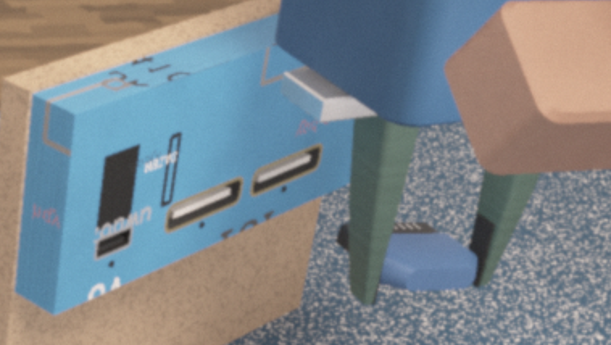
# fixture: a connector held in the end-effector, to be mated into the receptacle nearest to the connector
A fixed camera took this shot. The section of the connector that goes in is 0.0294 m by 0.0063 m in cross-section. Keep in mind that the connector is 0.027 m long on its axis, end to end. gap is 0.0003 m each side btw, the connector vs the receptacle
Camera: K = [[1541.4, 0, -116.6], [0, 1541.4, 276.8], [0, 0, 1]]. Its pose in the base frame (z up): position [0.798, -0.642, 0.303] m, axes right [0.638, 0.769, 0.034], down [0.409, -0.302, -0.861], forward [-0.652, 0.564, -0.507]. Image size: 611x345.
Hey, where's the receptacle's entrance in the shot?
(287, 169)
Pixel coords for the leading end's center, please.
(381, 232)
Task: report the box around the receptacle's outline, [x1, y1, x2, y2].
[253, 147, 319, 192]
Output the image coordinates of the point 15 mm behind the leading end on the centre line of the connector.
(414, 258)
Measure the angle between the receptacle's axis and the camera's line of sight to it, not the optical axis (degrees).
60
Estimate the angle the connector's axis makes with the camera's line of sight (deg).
46
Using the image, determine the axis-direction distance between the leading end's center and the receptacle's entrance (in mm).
31.3
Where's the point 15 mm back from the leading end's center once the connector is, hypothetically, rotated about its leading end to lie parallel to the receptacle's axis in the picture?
(428, 254)
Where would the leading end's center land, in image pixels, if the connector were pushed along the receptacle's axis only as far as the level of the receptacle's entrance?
(289, 190)
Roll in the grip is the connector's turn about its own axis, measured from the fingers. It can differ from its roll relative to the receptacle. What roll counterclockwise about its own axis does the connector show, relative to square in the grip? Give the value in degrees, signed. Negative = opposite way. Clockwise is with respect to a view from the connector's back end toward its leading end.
-7
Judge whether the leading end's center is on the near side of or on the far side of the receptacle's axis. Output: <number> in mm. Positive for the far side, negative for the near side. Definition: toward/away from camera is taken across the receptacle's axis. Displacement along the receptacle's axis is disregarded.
+6.8
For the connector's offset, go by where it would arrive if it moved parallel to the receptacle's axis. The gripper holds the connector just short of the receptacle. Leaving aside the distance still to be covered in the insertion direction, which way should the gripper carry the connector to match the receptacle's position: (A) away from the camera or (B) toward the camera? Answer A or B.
B
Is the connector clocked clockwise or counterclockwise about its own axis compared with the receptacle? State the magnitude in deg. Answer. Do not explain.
7° clockwise
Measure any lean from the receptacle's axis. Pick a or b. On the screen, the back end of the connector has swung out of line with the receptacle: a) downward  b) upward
a
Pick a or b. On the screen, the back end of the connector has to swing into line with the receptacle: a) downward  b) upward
b
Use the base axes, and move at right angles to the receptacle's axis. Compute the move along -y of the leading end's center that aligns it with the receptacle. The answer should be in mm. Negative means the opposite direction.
+3.4
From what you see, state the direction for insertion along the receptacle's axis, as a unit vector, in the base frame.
[-1.00, 0.00, 0.00]
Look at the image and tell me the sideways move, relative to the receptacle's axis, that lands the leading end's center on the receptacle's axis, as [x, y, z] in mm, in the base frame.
[0.0, -3.4, 7.7]
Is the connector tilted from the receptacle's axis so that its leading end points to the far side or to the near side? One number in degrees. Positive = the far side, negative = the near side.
+19
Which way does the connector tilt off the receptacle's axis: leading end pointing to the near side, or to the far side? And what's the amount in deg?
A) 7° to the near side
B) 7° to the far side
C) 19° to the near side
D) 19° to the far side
D
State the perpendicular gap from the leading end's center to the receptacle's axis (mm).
8.4
